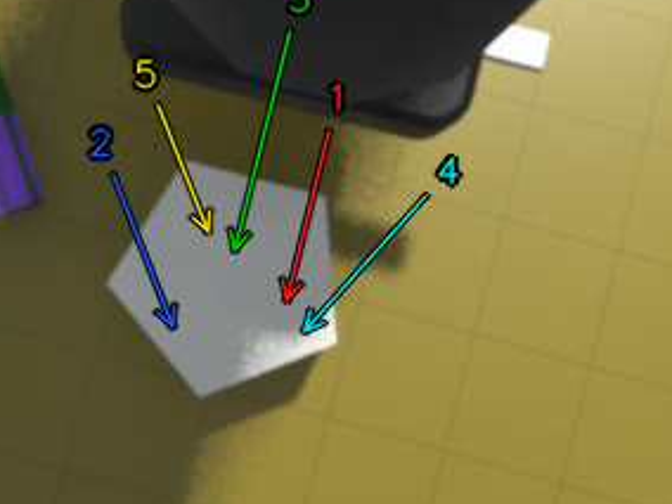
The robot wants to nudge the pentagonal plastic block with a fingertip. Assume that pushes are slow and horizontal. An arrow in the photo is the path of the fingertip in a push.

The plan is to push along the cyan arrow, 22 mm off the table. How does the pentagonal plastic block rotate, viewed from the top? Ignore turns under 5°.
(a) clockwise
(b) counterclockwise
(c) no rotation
a
